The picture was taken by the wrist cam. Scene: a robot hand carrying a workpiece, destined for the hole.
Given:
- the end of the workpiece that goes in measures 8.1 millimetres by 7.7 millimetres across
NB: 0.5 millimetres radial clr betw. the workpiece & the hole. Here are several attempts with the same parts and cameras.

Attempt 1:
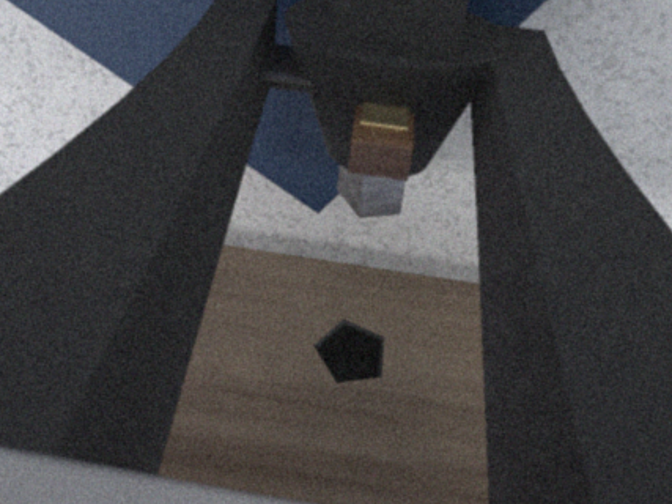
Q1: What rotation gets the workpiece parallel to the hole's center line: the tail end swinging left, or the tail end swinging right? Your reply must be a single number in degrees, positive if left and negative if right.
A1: 0
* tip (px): (372, 196)

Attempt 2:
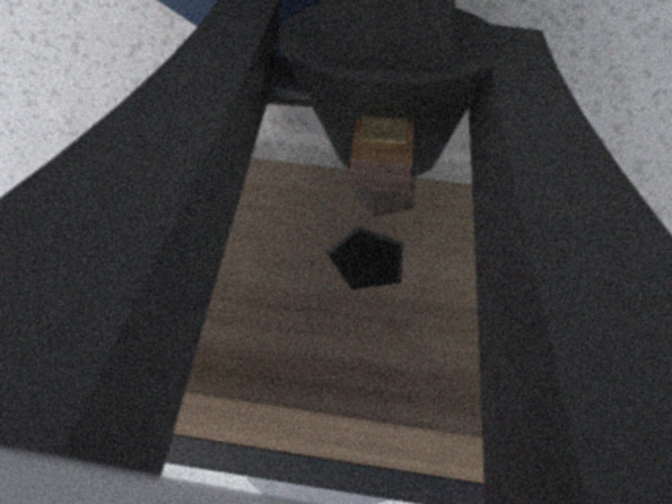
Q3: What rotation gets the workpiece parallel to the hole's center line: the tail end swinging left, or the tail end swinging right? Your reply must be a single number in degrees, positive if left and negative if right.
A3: -4
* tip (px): (386, 192)

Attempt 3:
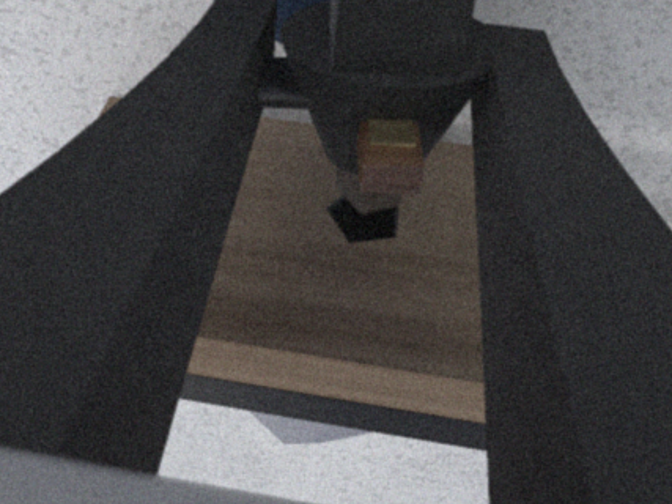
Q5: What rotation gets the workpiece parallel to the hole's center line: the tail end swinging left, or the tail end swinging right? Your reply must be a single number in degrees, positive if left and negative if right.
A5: 0
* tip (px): (369, 189)

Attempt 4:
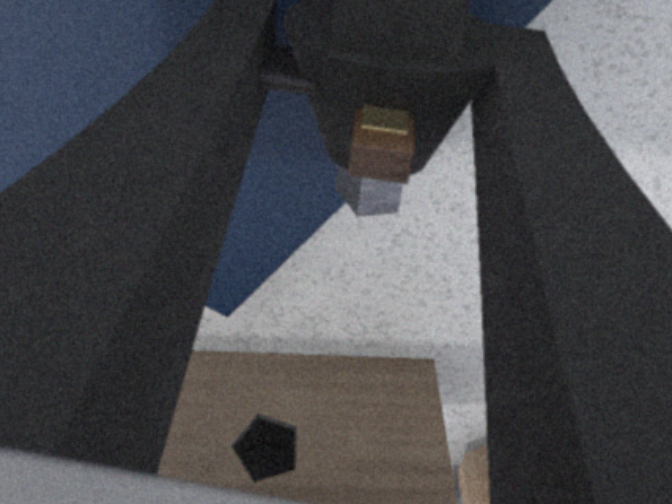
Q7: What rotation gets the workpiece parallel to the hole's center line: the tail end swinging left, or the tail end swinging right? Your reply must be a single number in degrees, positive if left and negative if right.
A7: 0
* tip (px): (369, 195)

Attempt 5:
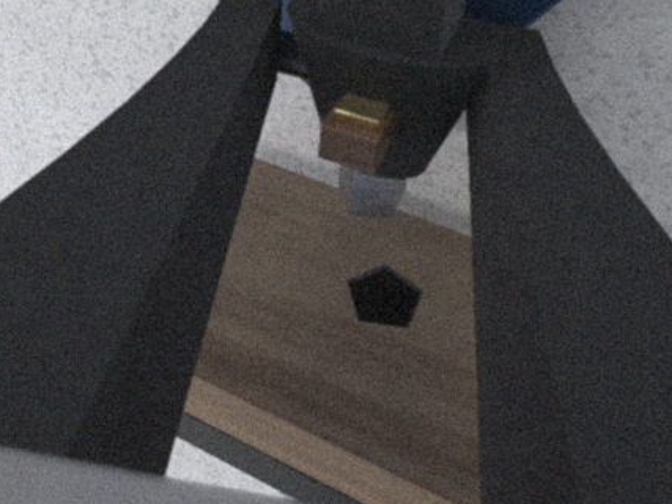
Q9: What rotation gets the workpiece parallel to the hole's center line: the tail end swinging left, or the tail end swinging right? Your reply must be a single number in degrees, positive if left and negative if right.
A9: -1
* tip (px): (371, 197)
